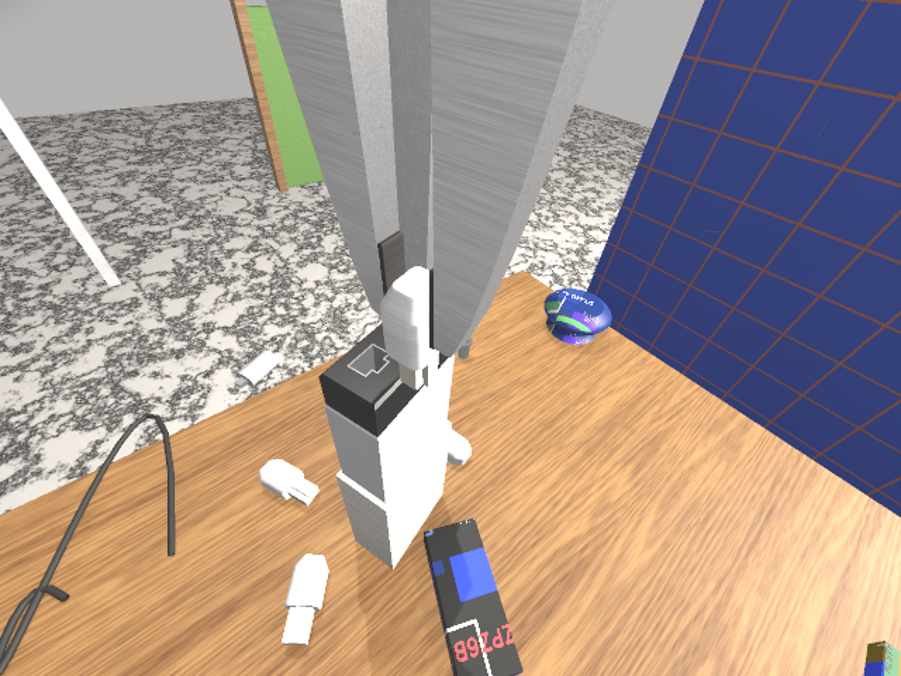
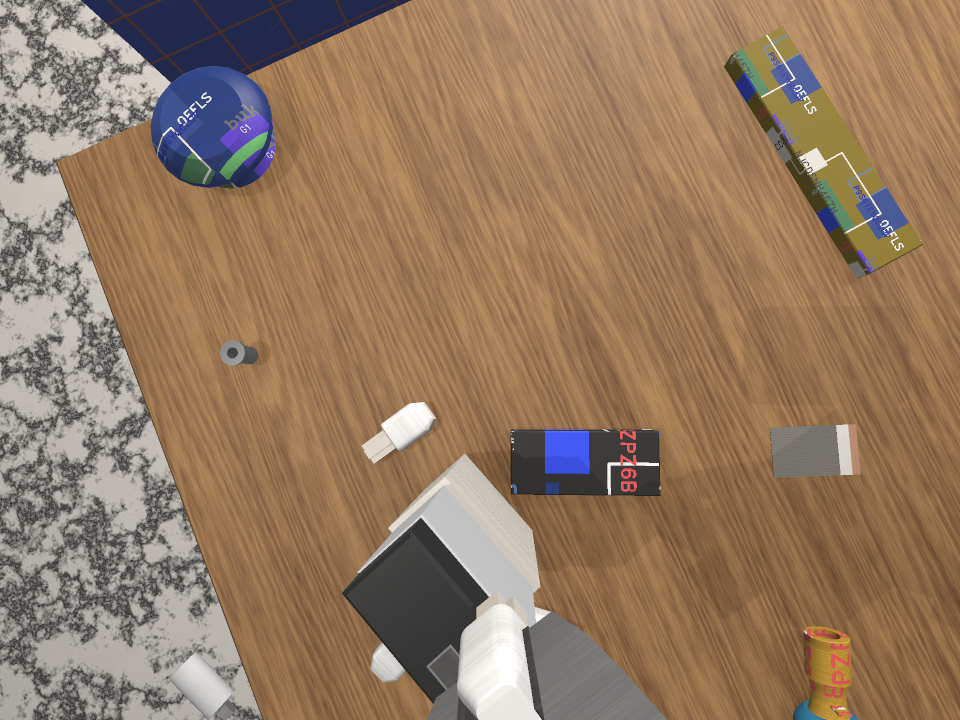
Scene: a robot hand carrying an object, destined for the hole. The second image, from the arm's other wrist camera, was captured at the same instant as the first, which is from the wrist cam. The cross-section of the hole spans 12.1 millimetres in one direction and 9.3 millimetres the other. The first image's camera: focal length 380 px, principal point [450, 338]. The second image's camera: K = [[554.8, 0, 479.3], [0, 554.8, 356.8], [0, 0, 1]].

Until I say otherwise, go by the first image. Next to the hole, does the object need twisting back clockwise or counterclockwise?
counterclockwise

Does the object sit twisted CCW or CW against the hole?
It sits twisted 3° CW.

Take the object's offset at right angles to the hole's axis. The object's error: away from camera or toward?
Toward the camera.

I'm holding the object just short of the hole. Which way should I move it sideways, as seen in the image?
Left.

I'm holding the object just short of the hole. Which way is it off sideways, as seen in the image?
Right.

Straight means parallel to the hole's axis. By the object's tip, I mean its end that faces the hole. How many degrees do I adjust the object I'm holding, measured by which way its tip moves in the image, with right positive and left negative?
-3°

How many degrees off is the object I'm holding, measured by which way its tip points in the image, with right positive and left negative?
3°

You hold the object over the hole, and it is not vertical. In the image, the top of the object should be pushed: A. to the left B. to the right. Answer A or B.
B

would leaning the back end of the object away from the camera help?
yes
